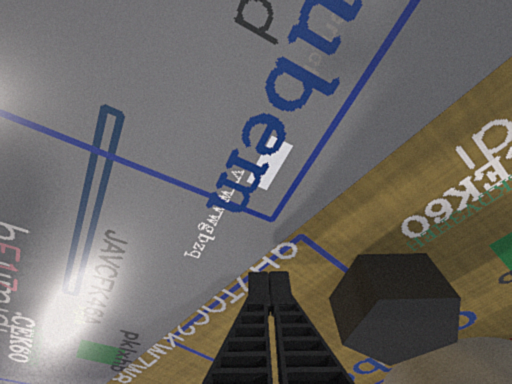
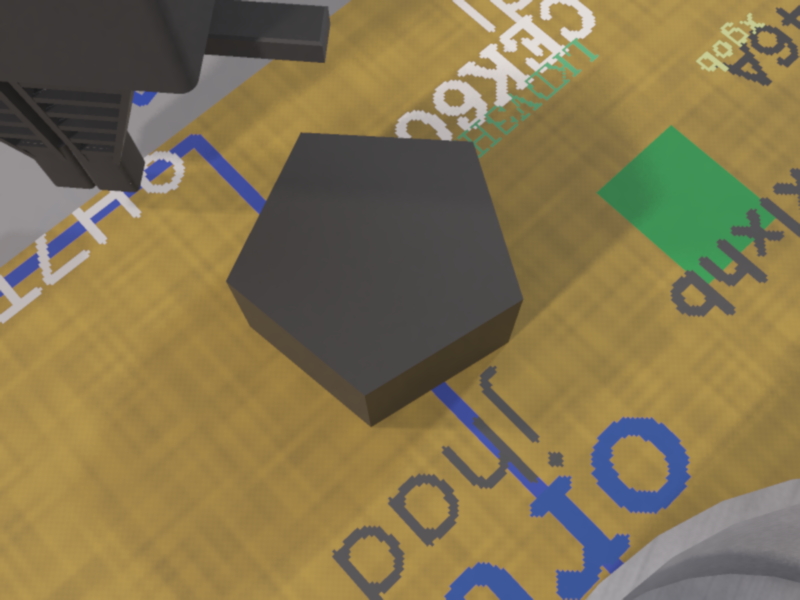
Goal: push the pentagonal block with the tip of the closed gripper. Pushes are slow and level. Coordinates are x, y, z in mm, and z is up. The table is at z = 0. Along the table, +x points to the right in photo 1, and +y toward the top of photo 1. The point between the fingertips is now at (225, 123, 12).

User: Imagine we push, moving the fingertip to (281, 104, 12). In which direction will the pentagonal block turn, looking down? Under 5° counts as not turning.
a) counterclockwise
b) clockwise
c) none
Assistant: c

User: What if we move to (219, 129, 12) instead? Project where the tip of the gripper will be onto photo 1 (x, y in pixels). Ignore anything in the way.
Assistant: (256, 267)
